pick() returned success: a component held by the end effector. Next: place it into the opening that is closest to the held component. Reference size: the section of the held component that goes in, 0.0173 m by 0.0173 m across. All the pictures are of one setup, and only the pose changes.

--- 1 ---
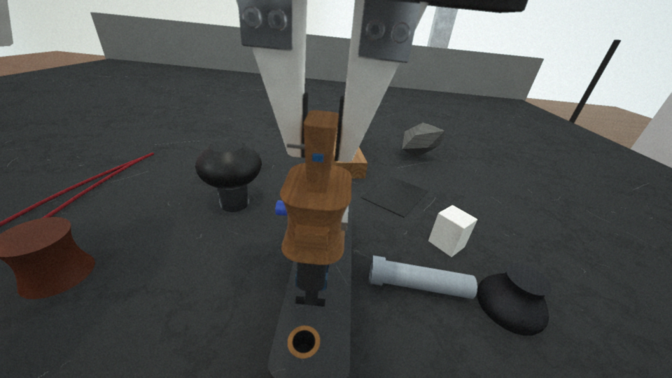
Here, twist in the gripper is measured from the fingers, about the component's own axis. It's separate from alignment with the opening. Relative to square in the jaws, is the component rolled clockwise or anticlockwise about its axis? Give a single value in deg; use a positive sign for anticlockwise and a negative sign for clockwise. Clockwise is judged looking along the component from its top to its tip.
0

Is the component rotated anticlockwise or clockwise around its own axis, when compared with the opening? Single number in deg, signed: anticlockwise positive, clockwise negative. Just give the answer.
0

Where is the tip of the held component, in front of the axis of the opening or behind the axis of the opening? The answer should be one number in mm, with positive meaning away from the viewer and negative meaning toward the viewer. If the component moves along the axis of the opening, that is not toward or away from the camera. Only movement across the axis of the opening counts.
0.0
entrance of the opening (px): x=311, y=292
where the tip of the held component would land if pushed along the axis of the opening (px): x=311, y=292

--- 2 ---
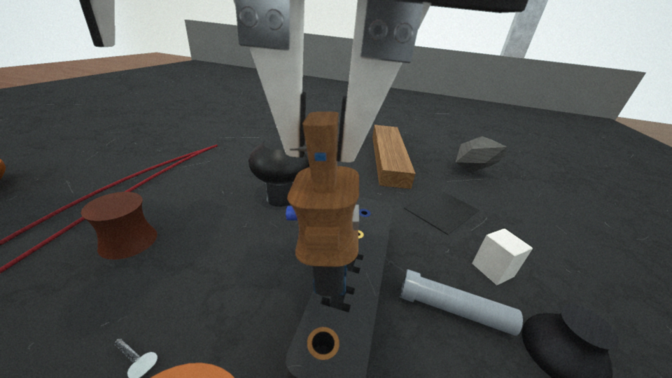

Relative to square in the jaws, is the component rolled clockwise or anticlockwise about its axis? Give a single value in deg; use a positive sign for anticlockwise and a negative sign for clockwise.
-1

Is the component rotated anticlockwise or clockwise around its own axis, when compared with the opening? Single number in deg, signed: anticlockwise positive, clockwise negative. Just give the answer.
11

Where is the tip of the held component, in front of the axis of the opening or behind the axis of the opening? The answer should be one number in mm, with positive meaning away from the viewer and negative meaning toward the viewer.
-3.1
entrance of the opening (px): x=338, y=295
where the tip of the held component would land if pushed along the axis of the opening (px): x=329, y=298

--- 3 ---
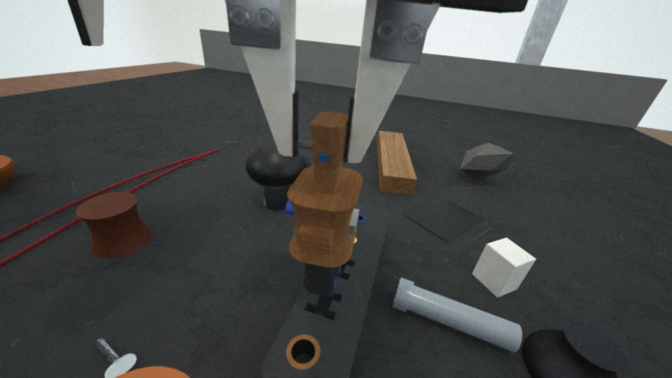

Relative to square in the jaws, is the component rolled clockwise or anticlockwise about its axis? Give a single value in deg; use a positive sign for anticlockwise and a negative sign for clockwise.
-9

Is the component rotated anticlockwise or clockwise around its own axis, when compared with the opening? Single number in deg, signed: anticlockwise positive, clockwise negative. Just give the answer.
6

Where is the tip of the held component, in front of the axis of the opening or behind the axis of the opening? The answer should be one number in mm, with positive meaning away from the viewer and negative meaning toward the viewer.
4.7
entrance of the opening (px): x=324, y=302
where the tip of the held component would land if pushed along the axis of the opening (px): x=321, y=295
